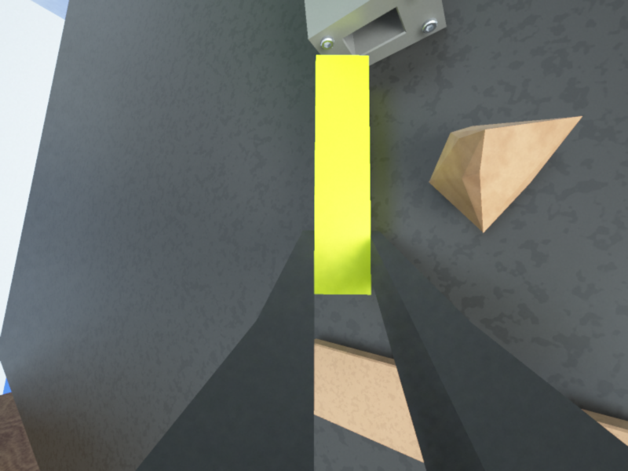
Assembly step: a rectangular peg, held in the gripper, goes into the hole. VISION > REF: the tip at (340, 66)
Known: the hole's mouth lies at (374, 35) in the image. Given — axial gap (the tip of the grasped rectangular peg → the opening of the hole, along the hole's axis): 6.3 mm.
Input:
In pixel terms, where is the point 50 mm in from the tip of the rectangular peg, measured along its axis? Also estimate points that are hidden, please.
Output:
(340, 181)
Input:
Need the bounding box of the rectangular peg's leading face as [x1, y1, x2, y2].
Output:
[315, 55, 368, 75]
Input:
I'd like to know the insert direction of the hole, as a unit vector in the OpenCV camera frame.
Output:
[-0.09, -0.98, 0.16]
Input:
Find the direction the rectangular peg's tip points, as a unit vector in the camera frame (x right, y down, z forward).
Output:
[0.01, -1.00, 0.10]
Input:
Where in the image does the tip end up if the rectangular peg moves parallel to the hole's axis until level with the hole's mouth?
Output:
(339, 53)
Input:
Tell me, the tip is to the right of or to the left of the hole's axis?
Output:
Left
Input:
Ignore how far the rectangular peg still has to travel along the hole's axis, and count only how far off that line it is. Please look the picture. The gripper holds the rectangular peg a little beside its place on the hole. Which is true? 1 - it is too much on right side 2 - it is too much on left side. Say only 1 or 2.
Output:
2
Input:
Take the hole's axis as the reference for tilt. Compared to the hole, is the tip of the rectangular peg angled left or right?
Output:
Right.
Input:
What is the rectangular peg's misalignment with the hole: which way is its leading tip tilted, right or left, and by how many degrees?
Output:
Right, 6 degrees
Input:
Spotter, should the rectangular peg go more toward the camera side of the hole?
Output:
Yes
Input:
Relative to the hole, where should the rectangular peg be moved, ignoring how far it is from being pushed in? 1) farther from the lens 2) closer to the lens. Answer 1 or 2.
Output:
2
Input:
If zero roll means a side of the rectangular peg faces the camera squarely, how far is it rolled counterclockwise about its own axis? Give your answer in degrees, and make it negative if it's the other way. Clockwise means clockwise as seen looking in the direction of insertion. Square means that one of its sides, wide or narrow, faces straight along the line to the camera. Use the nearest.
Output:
-6
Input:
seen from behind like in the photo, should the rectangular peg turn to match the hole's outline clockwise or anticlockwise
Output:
anticlockwise
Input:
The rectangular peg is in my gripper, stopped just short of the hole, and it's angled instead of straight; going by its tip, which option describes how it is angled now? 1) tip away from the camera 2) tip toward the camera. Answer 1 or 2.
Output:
2
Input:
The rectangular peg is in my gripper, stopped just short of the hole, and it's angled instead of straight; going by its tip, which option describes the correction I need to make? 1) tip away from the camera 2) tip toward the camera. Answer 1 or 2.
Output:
1
